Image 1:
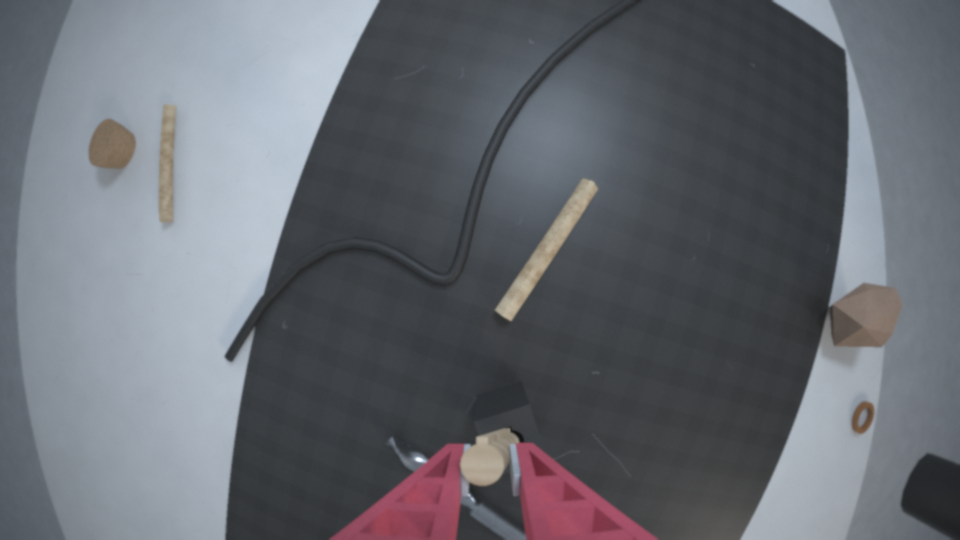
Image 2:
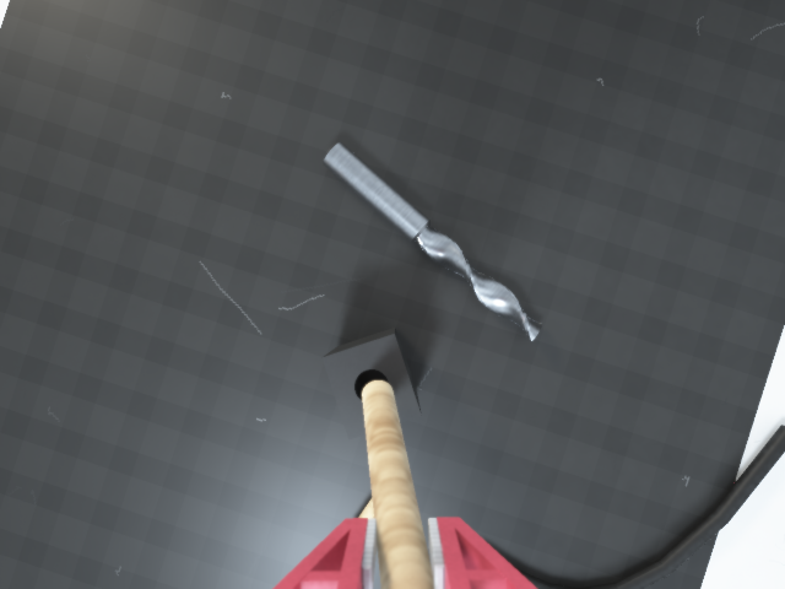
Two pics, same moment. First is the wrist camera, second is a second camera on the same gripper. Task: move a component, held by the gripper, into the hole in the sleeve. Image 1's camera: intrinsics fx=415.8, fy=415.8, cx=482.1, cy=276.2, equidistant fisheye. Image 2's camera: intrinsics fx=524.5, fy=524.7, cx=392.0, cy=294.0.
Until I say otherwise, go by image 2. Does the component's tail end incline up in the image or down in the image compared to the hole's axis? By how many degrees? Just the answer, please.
Down, 19°

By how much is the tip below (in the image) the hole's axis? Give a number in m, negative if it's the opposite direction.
+0.001

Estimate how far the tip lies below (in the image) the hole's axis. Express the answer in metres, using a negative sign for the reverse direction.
+0.001

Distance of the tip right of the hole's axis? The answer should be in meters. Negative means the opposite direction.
+0.002

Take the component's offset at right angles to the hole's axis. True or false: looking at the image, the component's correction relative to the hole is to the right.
False

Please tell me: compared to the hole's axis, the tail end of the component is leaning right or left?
Right

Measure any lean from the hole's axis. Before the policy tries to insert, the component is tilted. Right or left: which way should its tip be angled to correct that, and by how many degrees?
Right, 7 degrees

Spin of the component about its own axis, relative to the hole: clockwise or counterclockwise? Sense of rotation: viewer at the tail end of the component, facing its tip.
Clockwise

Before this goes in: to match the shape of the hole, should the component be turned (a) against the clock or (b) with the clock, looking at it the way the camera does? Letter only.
a
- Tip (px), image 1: (507, 443)
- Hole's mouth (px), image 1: (511, 441)
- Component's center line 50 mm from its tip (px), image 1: (495, 453)
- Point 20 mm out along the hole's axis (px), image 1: (514, 461)
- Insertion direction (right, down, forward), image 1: [0.01, 0.01, 1.00]
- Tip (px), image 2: (377, 394)
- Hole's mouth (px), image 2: (371, 386)
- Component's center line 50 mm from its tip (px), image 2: (395, 505)
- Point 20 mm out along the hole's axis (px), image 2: (368, 398)
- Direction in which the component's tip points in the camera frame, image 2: [-0.10, -0.31, 0.95]
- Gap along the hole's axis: 0.005 m
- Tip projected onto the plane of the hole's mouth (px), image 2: (378, 391)
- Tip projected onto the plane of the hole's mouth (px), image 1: (506, 438)
